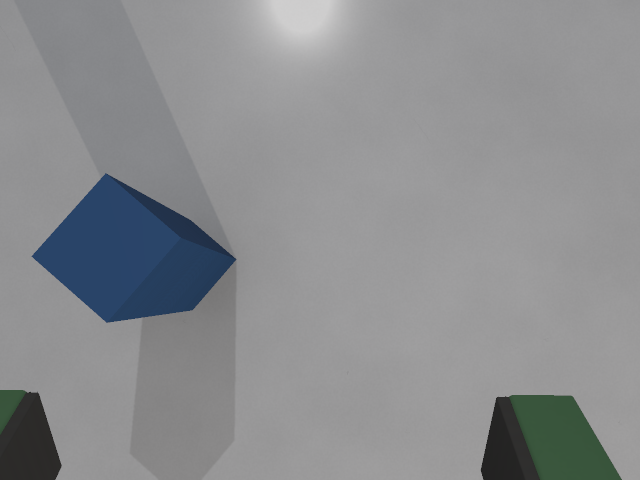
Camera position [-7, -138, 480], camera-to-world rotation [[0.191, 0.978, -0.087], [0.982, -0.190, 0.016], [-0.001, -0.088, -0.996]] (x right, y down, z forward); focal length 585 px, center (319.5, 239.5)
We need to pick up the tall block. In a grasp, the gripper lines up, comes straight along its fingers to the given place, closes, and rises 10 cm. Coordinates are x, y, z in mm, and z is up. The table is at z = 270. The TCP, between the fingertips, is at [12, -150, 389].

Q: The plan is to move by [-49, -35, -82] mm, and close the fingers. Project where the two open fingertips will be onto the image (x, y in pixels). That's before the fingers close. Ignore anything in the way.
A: [37, 221] and [259, 223]

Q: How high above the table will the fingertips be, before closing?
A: 37 mm

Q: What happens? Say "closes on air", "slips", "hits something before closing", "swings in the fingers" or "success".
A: success
